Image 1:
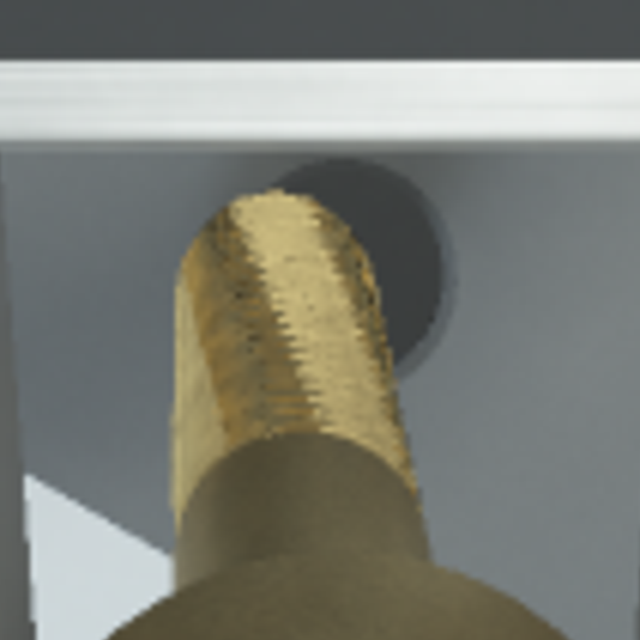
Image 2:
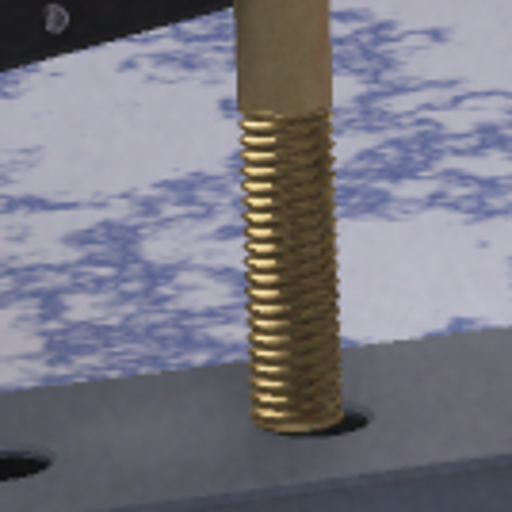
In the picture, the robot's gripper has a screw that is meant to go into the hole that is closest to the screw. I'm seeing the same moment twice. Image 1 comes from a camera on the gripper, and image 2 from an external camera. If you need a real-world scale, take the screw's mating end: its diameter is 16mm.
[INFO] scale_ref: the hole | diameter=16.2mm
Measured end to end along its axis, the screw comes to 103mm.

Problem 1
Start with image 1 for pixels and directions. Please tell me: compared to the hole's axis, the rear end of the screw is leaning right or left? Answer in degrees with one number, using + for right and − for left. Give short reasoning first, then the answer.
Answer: Tip at [274, 294]
50 mm back along its center line: [299, 536]
If it were straight, that would be at [257, 541]
The difference has a component of 42.1 px right
At about 16.16 px/mm, that's 42.1 / 16.16 = 2.6 mm
Its rear end leans asin(2.6 / 50) = 3° that way, so its tip points left
So: 3
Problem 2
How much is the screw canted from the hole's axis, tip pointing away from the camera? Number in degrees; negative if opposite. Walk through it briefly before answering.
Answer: If it were straight, the screw would be seen about 16° from end-on
It's seen about 16° from end-on
Its rear end leans 16 - 16 = 0°
So: 0
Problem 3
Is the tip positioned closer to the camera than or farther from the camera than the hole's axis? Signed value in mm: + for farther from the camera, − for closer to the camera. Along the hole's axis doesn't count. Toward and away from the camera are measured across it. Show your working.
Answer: Image 1: tip at [274, 294], hole at [343, 282]
Image 2: tip at [296, 420], hole at [319, 419]
Let g be the gap along the axis, d the offset away from image 1's camera, and s the offset to the right in image 1
s ≈ -5.4 mm
In image 1 it looks 0.8 mm out along the axis: 0.28 g + 0.96 d + 0.05 s = 0.8
In image 2 it looks 0.0 mm out along the axis: 0.94 g - 0.26 d + 0.21 s = 0.0
Solving: g = 1.4 mm, d = 0.7 mm
So: 0.7
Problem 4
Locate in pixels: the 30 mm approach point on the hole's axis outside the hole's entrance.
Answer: [344, 412]
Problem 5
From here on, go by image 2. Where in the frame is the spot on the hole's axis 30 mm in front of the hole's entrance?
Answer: [306, 247]
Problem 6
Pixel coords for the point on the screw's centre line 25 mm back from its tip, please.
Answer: [291, 274]
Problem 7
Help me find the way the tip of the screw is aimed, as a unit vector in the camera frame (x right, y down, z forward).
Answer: [0.03, 0.96, 0.26]
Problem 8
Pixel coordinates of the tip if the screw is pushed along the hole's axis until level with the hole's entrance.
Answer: [297, 428]
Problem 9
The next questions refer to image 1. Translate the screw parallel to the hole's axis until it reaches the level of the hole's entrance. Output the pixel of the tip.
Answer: [275, 289]
